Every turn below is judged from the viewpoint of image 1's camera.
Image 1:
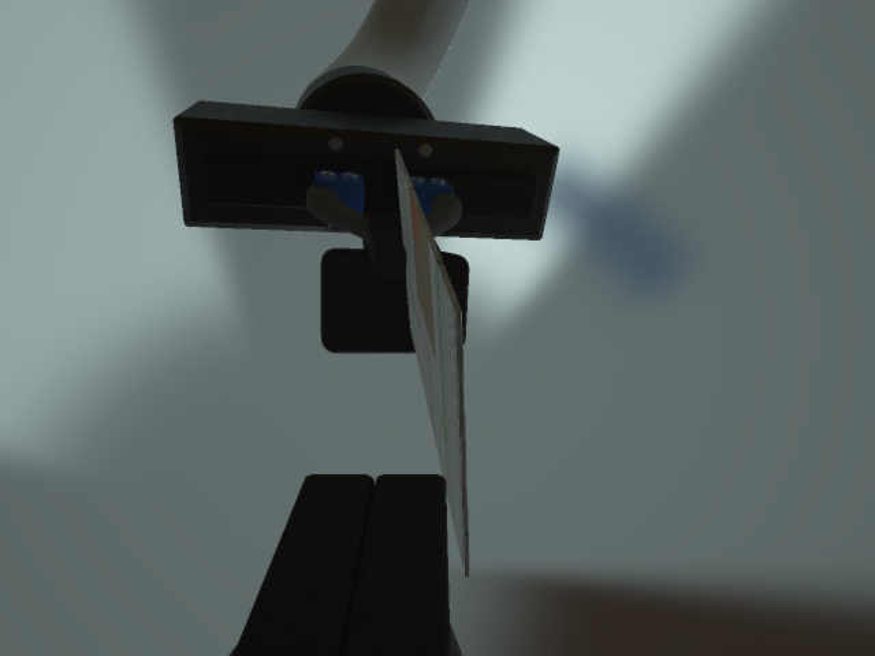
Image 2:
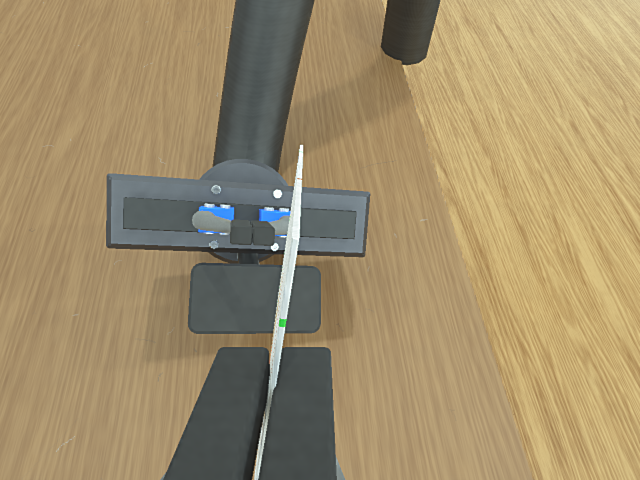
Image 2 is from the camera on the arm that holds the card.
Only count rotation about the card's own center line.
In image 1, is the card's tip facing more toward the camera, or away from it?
Toward

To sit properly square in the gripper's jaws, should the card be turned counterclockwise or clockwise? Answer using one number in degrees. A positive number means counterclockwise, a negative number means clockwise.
-9
